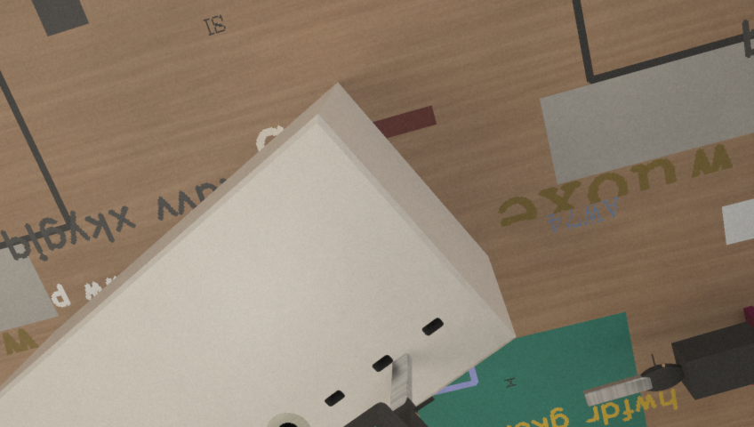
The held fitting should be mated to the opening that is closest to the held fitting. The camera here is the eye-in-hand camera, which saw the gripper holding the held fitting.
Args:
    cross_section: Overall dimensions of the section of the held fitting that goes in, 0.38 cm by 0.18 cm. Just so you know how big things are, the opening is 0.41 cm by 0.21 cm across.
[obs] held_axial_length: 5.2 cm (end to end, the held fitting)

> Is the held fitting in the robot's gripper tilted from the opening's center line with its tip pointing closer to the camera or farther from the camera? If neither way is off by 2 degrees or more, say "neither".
neither
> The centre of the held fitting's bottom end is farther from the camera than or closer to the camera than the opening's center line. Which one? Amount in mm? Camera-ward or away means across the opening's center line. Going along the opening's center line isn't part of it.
closer, 1 mm
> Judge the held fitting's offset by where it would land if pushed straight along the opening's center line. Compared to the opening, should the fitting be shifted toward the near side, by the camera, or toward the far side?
Toward the far side, 1 mm.
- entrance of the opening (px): (382, 363)
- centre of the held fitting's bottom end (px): (402, 360)
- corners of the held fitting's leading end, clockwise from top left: (391, 362), (407, 352), (413, 358), (397, 369)
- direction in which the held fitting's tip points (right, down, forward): [0.04, -0.33, 0.94]
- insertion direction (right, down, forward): [0.02, -0.33, 0.94]
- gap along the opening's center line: 0 mm
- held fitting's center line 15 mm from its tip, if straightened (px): (402, 411)
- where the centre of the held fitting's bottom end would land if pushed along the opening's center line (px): (402, 360)
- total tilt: 1 degree
